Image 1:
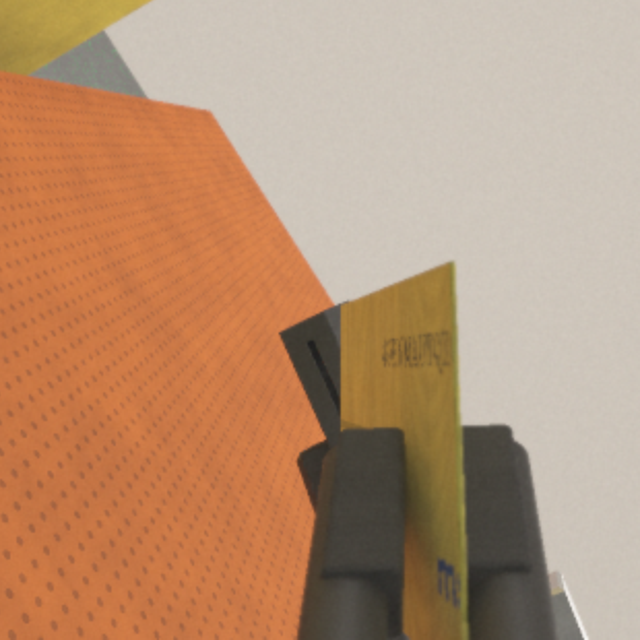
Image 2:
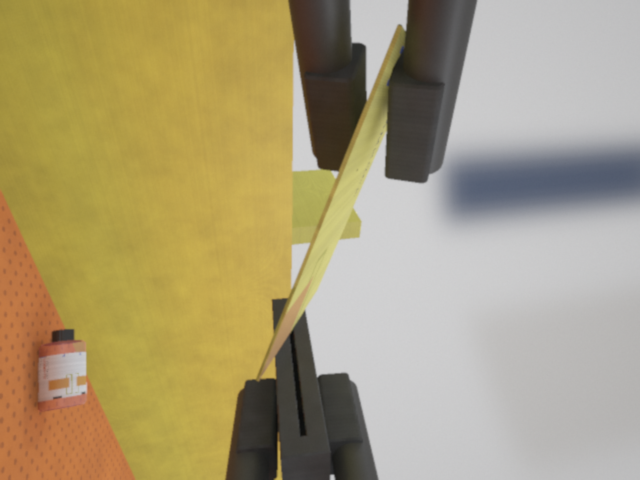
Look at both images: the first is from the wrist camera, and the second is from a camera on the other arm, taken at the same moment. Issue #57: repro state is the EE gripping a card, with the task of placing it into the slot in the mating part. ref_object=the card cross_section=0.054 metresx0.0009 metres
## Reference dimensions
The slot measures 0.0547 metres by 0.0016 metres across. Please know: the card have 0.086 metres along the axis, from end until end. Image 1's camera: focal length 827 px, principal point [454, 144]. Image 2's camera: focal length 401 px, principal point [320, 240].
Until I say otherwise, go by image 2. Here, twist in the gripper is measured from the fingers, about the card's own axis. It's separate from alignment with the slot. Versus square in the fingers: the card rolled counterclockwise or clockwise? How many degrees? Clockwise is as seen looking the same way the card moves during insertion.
1° counterclockwise

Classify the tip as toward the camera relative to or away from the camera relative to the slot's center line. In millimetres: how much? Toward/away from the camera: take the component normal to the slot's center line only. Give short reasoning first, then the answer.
Image 2: tip at [292, 326], slot at [294, 357]
Image 1: tip at [341, 426], slot at [358, 449]
Let g be the gap along the axis, d the offset away from image 2's camera, and s the offset to the right in image 2
s ≈ -0.2 mm
In image 2 it looks 9.4 mm out along the axis: 0.73 g + 0.68 d = 9.4
In image 1 it looks -5.9 mm across the axis (right is positive): -0.81 d + 0.58 s = -5.9
Solving: g = 6.2 mm, d = 7.1 mm
Final answer: 7.1 mm away

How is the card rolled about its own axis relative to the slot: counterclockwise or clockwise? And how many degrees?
25° clockwise
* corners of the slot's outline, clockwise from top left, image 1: [307, 346], [314, 343], [411, 556], [404, 560]
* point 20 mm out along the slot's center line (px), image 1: [345, 472]
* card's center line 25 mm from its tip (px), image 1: [364, 434]
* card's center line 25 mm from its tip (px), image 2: [319, 261]
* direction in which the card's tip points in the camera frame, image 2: [-0.35, 0.85, 0.40]
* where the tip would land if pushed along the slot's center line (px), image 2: [292, 342]
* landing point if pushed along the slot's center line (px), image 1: [346, 420]

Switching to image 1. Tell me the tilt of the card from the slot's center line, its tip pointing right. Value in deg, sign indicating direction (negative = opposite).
-19

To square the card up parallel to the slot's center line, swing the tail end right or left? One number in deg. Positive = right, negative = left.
-19
